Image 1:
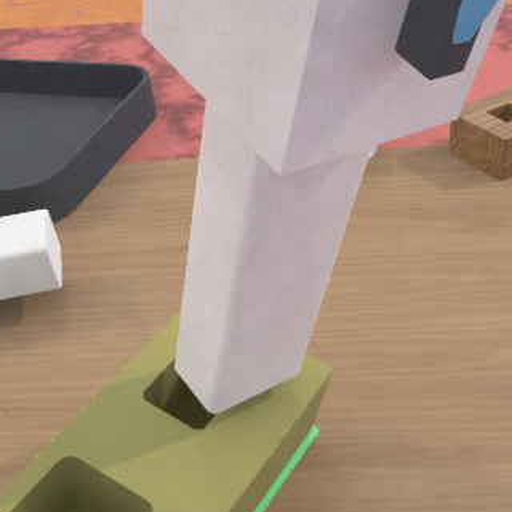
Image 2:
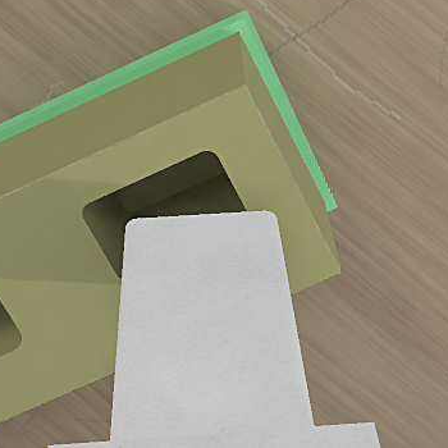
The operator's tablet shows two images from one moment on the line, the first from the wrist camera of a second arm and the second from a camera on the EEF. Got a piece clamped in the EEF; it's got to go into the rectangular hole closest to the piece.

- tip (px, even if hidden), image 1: [237, 369]
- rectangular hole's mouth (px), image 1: [201, 378]
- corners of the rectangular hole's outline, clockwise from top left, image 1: [201, 328], [259, 361], [200, 433], [138, 396]
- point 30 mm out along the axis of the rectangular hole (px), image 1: [212, 304]
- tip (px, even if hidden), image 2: [203, 256]
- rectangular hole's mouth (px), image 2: [166, 216]
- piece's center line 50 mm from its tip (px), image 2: [211, 403]
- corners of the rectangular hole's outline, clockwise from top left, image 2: [77, 208], [212, 146], [254, 224], [122, 283]
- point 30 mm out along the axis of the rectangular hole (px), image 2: [164, 291]
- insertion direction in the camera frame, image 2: [-0.07, -0.36, 0.93]
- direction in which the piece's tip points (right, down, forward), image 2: [-0.08, -0.35, 0.93]
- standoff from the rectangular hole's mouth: 6.5 mm
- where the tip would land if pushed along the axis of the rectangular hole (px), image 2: [202, 241]
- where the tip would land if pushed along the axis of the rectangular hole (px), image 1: [234, 384]

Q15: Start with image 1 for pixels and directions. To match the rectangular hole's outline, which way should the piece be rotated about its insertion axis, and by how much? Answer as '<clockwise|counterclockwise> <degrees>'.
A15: counterclockwise 23

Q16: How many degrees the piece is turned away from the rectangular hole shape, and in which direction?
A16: 23° clockwise

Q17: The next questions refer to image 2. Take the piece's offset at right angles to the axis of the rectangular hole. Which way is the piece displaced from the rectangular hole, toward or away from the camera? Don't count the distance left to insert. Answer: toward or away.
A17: away

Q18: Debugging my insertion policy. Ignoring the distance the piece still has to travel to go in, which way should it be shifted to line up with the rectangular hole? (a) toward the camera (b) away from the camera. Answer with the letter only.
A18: a

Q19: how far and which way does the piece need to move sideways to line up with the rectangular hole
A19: 7.4 mm left
